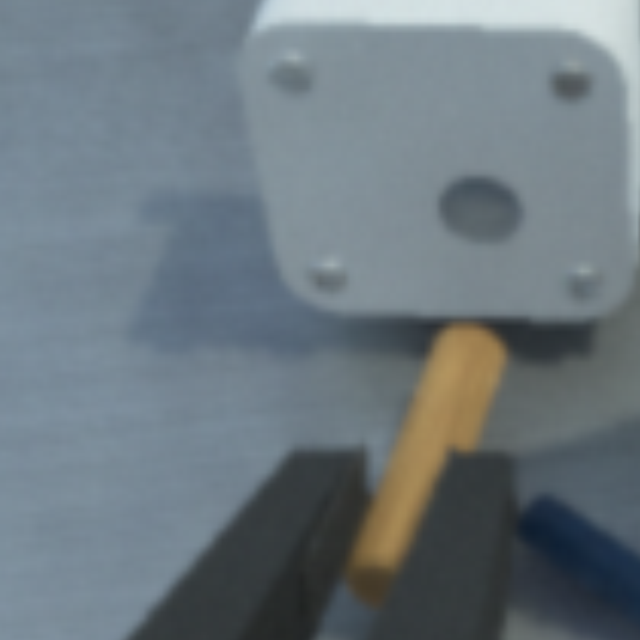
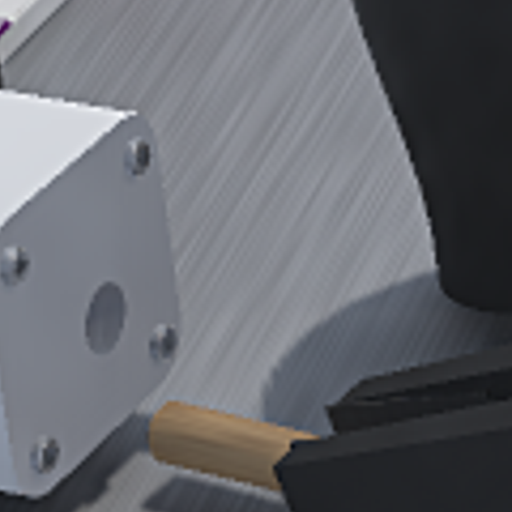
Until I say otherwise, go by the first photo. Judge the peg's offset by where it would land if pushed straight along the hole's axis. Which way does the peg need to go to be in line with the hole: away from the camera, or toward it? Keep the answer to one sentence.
It needs to go toward the camera.
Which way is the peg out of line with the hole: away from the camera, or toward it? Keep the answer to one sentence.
It is out of line away from the camera.
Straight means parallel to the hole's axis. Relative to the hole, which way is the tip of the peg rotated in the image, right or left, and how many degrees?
Right, 5 degrees
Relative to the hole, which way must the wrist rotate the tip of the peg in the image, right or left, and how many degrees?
Left, 5 degrees
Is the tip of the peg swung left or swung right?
It's swung right.
